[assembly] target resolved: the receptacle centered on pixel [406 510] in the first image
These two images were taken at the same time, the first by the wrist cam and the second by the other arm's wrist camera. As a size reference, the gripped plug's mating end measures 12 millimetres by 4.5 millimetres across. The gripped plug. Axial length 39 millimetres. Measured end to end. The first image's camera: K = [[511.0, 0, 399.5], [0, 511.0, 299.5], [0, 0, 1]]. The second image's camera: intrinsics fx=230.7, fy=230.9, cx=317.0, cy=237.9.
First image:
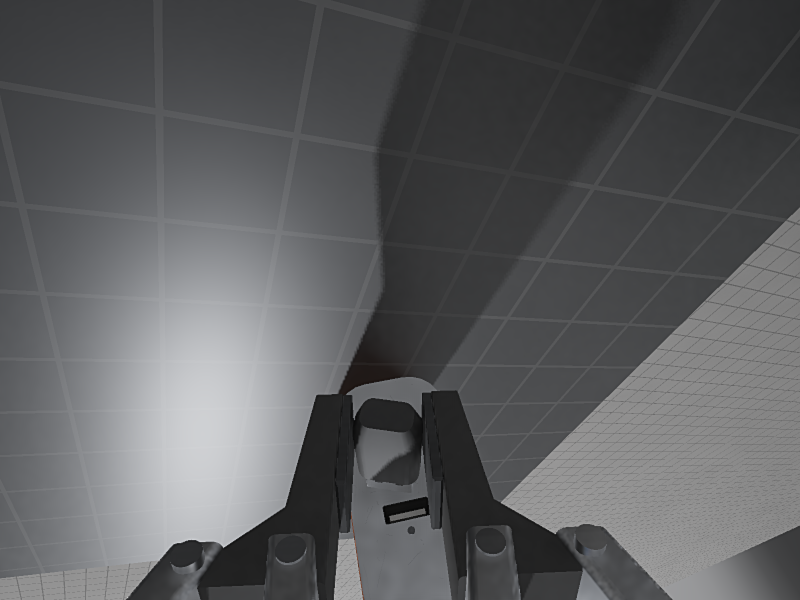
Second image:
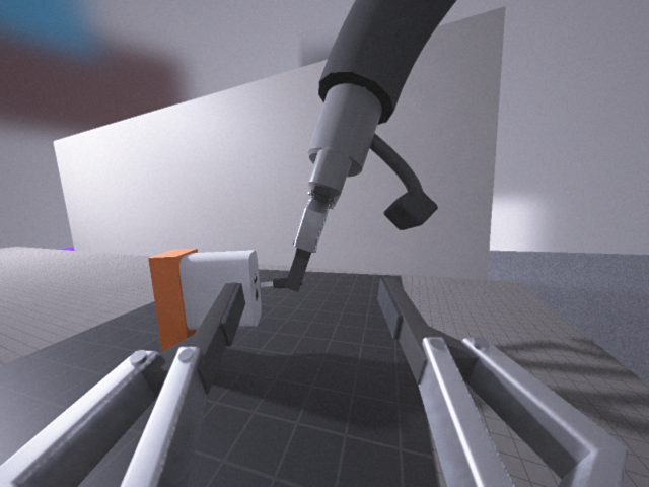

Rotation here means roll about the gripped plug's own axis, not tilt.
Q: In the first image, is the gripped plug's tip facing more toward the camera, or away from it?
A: Away
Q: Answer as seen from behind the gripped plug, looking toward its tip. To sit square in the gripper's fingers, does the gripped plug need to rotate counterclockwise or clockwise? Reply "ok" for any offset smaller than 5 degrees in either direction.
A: Counterclockwise
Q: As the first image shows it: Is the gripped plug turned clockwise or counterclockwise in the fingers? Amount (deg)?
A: Clockwise, 11 degrees
